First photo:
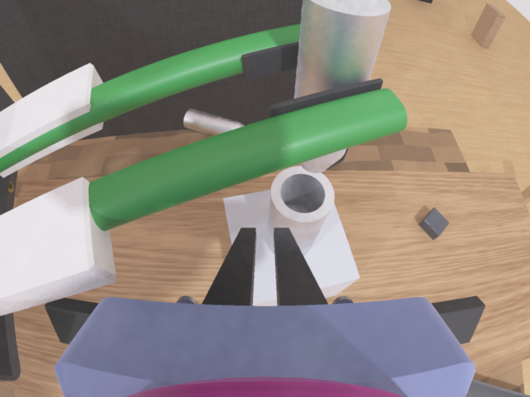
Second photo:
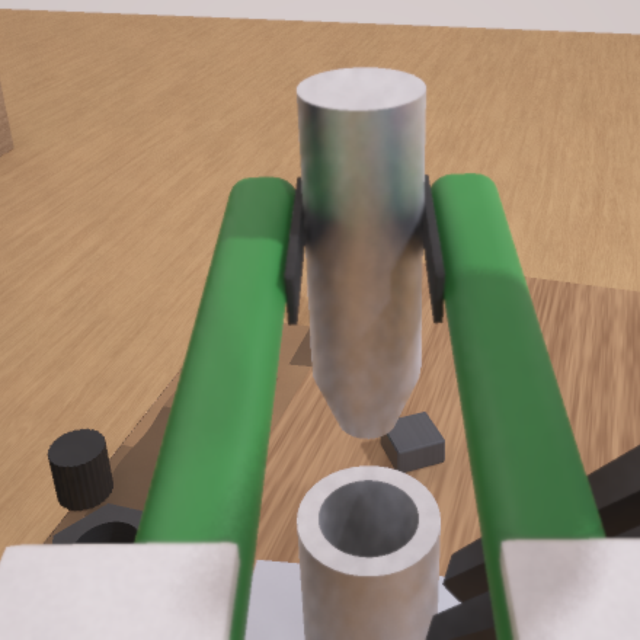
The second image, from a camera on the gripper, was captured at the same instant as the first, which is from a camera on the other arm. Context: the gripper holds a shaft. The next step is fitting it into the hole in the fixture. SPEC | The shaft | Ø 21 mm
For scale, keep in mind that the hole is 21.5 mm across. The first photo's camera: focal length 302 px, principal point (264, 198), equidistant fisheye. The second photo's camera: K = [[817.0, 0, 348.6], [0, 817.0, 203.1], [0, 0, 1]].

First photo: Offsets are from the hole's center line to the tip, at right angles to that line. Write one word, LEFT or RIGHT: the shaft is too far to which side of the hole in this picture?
RIGHT
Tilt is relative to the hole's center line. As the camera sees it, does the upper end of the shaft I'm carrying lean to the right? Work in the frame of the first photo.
No
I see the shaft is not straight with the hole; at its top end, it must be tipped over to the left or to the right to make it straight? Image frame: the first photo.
It must be tipped to the right.
